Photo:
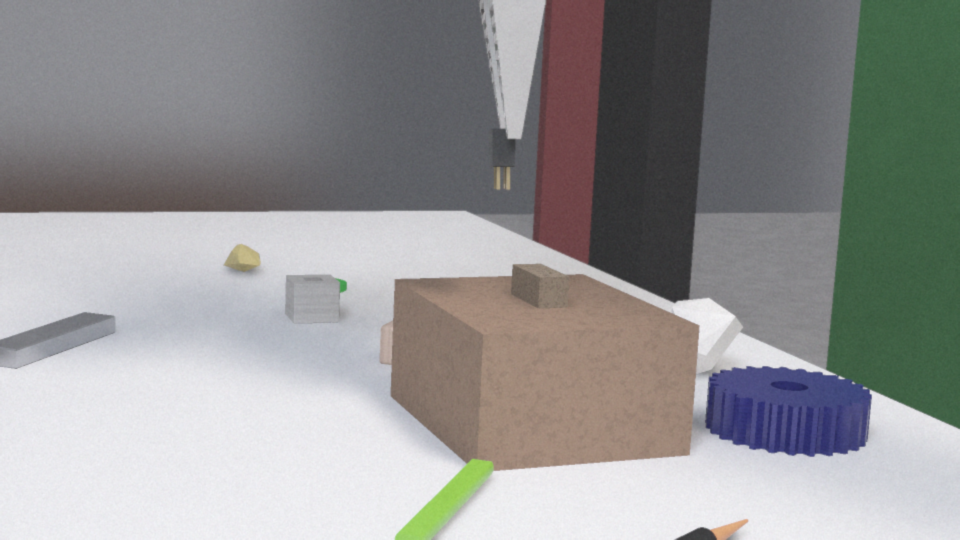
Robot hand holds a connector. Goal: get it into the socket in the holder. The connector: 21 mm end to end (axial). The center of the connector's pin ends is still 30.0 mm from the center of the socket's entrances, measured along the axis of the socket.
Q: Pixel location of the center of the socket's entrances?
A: (540, 270)

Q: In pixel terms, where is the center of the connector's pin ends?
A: (501, 188)

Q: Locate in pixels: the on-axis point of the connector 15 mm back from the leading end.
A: (501, 146)

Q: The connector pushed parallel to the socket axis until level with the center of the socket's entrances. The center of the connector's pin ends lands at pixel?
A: (497, 271)

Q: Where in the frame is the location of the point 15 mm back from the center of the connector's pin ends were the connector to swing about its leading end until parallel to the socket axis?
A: (503, 146)

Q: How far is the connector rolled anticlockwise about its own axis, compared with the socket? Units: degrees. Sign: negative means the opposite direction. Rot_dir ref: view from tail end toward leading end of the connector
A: -19

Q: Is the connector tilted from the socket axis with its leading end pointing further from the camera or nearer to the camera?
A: nearer

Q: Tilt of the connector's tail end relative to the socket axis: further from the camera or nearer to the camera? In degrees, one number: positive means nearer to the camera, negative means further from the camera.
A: -6

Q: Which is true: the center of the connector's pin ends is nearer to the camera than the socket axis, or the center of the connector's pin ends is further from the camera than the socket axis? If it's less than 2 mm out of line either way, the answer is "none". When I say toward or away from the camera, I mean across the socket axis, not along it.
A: nearer

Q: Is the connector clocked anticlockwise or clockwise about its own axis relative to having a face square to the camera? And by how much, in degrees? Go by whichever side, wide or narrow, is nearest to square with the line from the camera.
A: 4° anticlockwise

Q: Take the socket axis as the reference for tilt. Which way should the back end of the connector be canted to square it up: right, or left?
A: It should be canted right.

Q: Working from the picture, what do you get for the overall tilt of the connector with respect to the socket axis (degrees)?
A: 7
